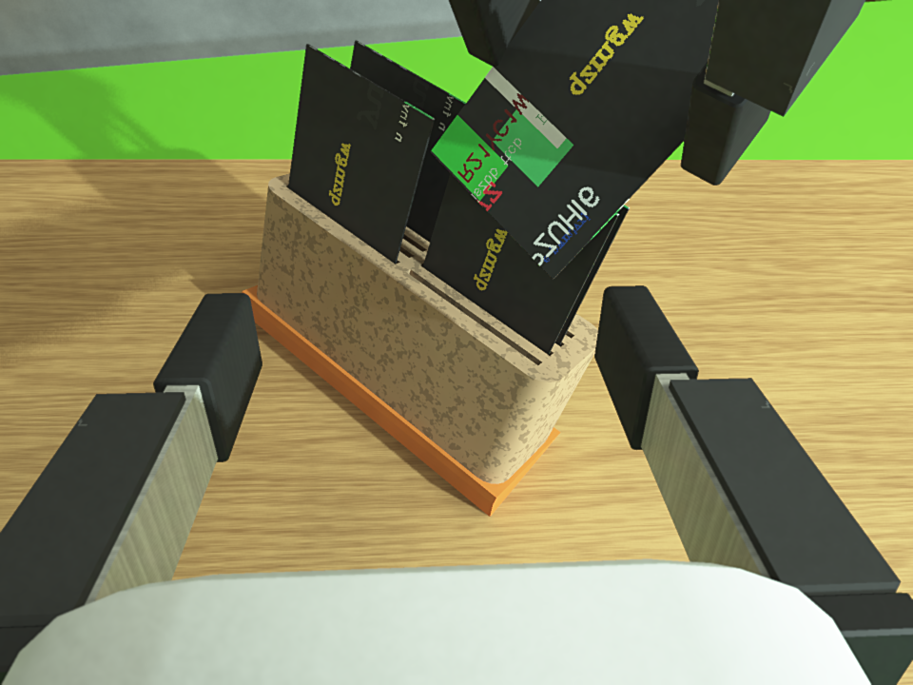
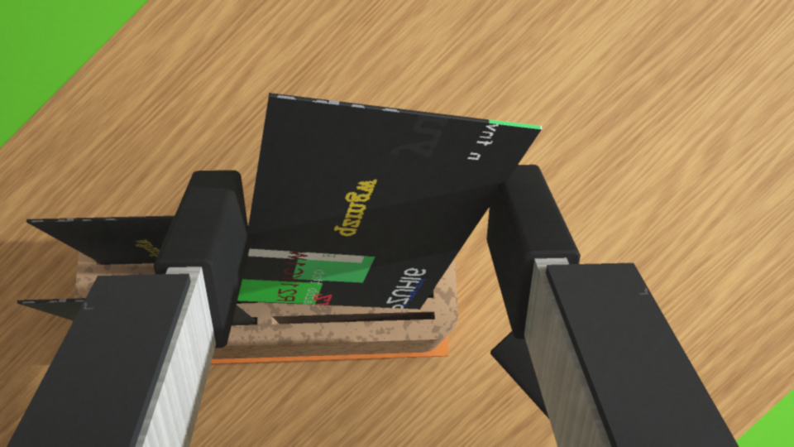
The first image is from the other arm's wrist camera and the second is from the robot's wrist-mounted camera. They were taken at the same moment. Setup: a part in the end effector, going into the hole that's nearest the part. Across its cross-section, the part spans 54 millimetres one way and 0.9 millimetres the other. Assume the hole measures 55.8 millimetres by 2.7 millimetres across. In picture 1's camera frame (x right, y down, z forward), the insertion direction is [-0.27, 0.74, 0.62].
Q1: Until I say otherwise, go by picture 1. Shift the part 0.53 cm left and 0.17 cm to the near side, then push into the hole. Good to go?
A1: Not yet. That move goes the wrong way. Swing the part's tail end 19 degrees left and 9 degrees to the near side, pivoting on its tip. Shift the part 0.53 cm right and 0.17 cm to the near side. Then slide it straight in.
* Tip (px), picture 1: (490, 214)
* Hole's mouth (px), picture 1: (471, 315)
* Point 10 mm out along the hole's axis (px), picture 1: (480, 291)
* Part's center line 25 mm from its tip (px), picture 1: (546, 146)
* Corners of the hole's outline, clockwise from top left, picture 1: (405, 271), (410, 269), (542, 362), (538, 365)
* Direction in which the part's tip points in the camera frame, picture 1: [-0.60, 0.66, 0.46]
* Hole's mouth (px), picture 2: (353, 317)
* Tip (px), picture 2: (331, 304)
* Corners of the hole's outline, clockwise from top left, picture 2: (271, 316), (434, 311), (435, 319), (271, 324)
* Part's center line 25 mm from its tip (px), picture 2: (348, 263)
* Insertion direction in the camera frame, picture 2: [-0.03, 0.27, 0.96]
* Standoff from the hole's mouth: 3.53 cm
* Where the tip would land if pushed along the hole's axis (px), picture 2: (337, 320)
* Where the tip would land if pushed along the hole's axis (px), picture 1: (457, 306)

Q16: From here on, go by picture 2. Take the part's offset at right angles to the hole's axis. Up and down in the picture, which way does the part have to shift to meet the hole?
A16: Up
